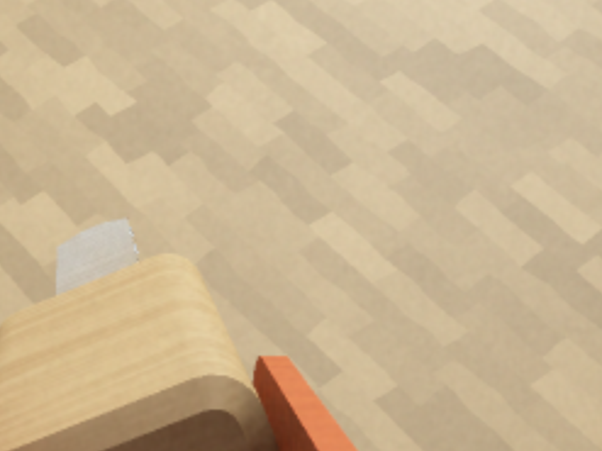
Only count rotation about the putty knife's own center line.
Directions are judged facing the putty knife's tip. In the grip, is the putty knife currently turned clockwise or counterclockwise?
Clockwise
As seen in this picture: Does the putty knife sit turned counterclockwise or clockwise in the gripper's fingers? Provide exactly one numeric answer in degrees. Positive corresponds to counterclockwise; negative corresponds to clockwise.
+22.4
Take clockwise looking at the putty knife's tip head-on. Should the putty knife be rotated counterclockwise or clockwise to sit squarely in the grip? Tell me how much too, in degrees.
22.4° counterclockwise
